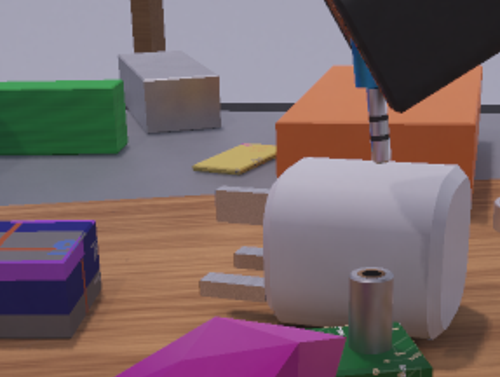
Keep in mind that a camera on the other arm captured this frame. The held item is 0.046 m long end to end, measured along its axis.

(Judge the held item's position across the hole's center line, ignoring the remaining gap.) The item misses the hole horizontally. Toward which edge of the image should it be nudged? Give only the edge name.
left

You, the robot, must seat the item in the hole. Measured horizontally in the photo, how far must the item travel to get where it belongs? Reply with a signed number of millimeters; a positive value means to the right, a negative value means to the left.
-1.5 mm

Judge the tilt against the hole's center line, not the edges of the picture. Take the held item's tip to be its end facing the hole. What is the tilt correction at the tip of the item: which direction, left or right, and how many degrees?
Left, 6°
